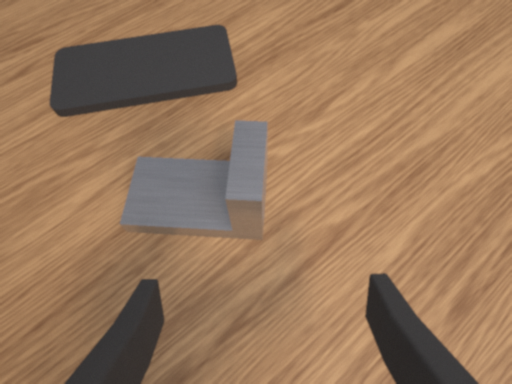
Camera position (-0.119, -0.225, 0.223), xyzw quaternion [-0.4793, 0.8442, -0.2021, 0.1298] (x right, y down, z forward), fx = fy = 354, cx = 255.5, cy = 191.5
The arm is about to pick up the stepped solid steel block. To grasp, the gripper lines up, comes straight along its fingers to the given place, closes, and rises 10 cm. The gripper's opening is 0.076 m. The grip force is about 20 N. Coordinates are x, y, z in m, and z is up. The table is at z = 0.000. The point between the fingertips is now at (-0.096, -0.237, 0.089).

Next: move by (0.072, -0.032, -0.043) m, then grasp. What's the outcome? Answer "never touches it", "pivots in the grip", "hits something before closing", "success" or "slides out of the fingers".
success

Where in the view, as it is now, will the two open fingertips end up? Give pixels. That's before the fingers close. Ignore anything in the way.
(182, 177) and (313, 174)

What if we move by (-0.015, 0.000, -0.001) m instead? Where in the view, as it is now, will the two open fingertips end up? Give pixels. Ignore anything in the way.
(178, 338) and (393, 334)

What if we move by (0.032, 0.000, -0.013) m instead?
(140, 242) and (313, 238)

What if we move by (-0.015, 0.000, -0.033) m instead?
(195, 346) and (369, 342)

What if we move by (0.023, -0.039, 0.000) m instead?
(225, 205) and (407, 200)
